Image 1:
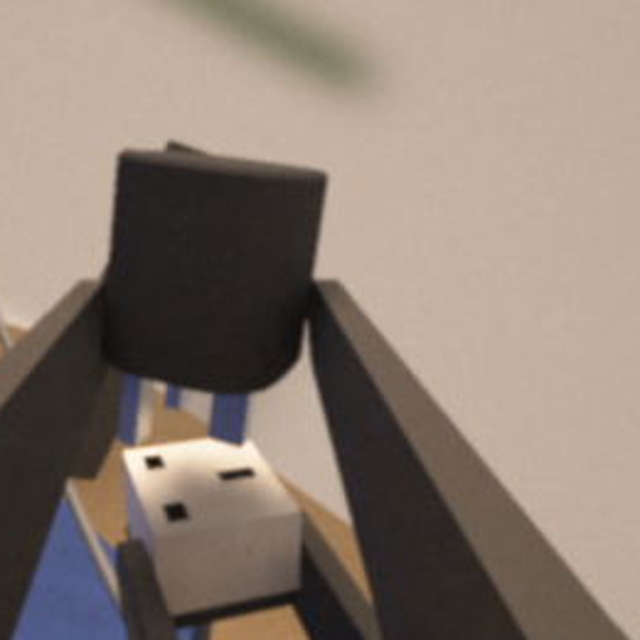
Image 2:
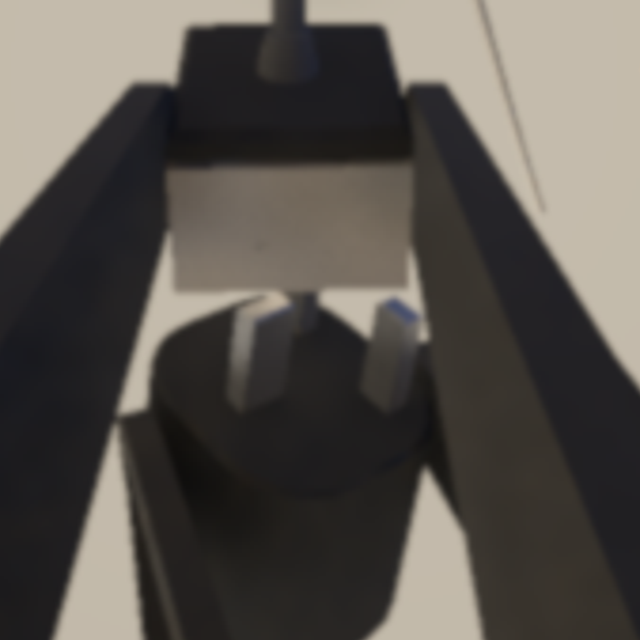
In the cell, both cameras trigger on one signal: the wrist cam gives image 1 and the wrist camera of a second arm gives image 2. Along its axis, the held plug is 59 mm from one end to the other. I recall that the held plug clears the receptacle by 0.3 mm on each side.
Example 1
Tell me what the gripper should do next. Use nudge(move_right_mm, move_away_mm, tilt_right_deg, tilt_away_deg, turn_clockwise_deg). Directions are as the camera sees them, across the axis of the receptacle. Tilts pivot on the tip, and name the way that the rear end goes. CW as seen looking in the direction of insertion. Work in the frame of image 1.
nudge(2.1, 1.9, -7, -2, -38)
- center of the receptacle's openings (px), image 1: (205, 478)
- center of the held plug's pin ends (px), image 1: (195, 432)
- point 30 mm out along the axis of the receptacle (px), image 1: (205, 353)
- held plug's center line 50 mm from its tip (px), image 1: (222, 206)
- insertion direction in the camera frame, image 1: [-0.01, 0.97, 0.25]
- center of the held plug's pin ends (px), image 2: (305, 289)
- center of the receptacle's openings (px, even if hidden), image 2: (288, 216)
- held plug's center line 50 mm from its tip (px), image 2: (269, 527)
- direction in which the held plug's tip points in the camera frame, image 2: [0.13, -0.90, -0.42]
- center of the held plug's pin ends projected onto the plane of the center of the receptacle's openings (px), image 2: (306, 220)
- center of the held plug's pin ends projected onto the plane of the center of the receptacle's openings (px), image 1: (195, 483)
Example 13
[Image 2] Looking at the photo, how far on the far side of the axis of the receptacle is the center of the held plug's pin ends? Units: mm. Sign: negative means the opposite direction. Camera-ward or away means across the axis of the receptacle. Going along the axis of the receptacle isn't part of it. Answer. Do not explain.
-1.2
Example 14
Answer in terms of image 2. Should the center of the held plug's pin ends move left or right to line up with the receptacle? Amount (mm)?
left, 2.6 mm
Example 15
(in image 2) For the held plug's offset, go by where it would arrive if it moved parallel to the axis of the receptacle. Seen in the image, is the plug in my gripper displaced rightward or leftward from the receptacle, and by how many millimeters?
Rightward, 2.6 mm
